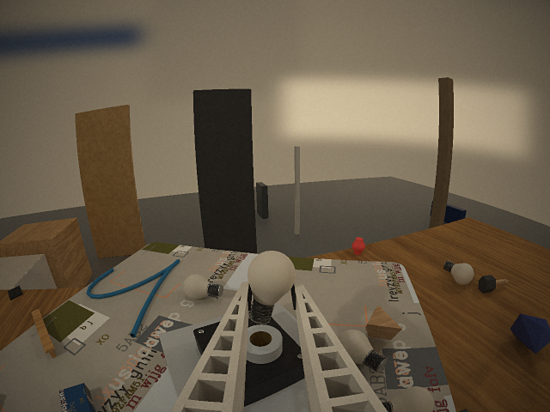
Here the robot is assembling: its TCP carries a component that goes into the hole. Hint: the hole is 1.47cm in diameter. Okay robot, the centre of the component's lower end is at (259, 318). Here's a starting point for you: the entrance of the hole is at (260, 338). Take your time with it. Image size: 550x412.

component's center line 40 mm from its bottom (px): (275, 260)
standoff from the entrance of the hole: 16.3 mm
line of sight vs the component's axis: 62°
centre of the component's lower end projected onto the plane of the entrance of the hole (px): (260, 336)
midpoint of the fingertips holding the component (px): (271, 287)
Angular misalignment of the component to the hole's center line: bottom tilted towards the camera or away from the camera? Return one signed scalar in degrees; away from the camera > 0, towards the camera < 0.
-12
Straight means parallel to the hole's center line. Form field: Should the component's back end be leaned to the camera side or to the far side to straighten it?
The back end should be leaned 12° to the camera side.
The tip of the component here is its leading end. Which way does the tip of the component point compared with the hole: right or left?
Left
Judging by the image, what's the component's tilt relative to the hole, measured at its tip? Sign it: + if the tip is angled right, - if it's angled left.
-17°
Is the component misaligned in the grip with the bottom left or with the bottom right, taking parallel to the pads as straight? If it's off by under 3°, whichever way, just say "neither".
left
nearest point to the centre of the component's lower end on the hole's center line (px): (259, 320)
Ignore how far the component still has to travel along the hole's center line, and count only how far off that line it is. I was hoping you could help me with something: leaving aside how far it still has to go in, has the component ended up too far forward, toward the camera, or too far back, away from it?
back
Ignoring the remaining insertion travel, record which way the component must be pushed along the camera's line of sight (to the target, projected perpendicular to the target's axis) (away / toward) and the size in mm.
Toward, 2.0 mm
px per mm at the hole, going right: 1.5
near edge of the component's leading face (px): (260, 324)
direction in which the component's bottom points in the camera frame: [-0.25, 0.97, 0.05]
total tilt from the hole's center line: 21°
